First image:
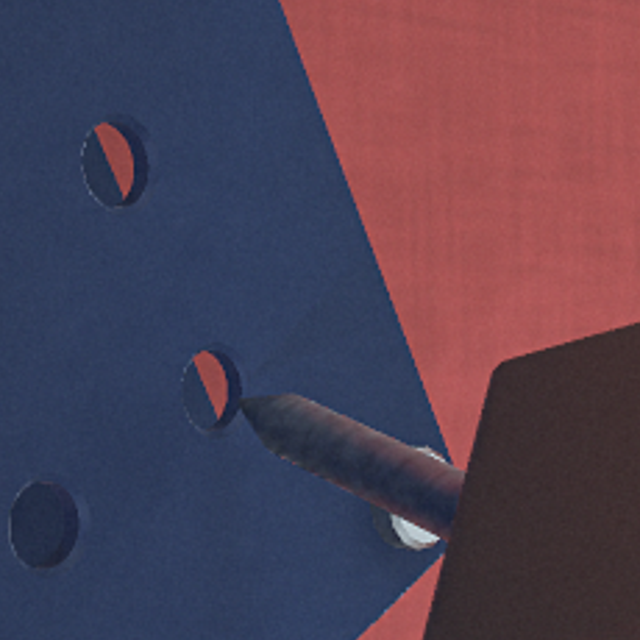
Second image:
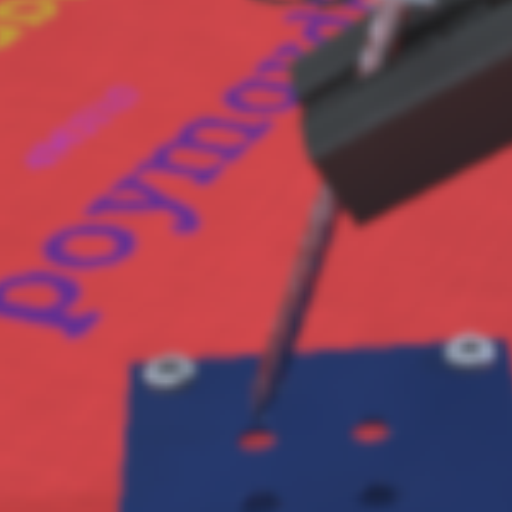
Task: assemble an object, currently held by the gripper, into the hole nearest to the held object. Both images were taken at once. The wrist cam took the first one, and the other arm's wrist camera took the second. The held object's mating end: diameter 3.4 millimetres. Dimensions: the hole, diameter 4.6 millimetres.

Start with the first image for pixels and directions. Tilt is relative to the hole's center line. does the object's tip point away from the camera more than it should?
yes

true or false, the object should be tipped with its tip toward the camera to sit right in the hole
true

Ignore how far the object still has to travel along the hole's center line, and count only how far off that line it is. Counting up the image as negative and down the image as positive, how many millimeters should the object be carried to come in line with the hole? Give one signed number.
-0.6 mm

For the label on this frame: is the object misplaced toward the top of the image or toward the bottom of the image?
Bottom

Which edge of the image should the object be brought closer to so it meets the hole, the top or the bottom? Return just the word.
top

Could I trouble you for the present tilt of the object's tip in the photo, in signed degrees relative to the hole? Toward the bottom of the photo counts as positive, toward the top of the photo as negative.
-13°

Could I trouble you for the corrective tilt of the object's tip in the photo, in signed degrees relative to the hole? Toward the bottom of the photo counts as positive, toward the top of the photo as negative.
+13°

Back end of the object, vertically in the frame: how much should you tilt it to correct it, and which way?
13°, up
